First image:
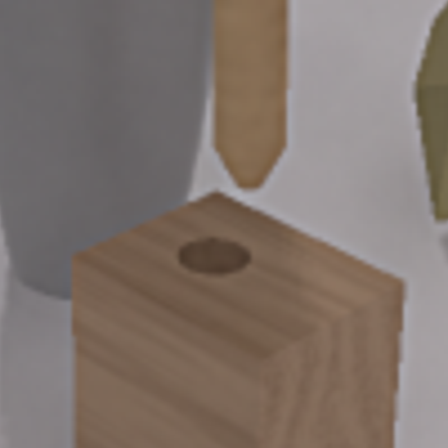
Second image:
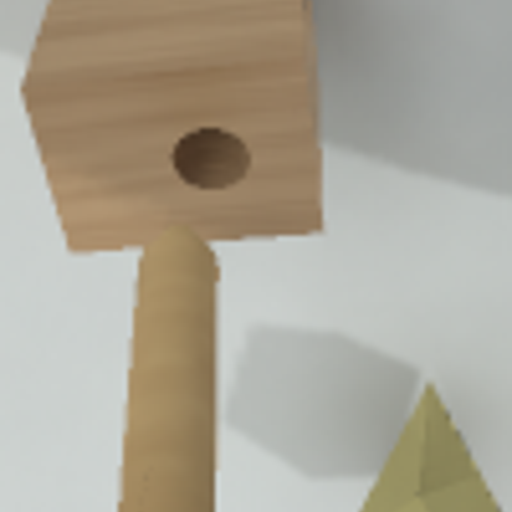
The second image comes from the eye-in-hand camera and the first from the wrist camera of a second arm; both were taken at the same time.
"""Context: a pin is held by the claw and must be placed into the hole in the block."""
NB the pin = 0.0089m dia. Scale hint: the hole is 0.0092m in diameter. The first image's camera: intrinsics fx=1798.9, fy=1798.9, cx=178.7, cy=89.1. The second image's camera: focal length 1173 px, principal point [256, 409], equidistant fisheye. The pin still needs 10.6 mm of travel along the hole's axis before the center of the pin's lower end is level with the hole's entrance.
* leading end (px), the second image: [180, 235]
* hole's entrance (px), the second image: [211, 159]
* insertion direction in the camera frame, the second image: [0.02, -0.76, 0.65]
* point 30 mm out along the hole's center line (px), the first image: [219, 34]
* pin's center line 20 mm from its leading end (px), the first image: [251, 31]

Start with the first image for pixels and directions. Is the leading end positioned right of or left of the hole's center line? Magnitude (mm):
right, 4 mm

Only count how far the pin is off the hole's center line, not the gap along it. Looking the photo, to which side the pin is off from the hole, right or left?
Right
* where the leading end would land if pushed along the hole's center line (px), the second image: [186, 177]
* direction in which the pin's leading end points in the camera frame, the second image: [-0.01, -0.76, 0.65]
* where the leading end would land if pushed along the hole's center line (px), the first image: [246, 260]
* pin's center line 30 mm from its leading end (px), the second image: [170, 441]
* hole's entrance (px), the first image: [214, 256]
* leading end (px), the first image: [249, 184]
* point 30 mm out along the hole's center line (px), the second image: [196, 341]
